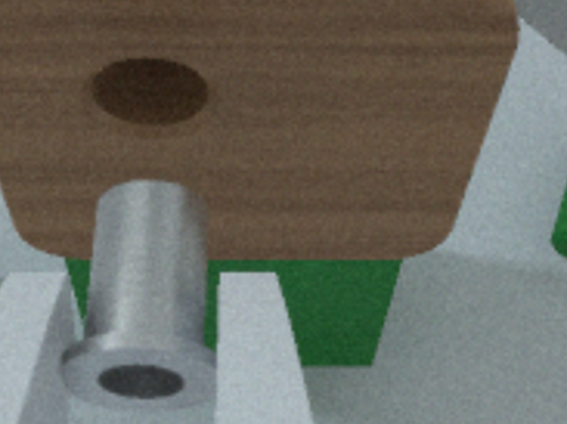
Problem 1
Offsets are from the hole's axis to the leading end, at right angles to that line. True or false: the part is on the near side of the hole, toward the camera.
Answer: True

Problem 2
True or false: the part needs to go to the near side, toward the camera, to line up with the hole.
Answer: False

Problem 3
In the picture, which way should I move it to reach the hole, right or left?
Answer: left
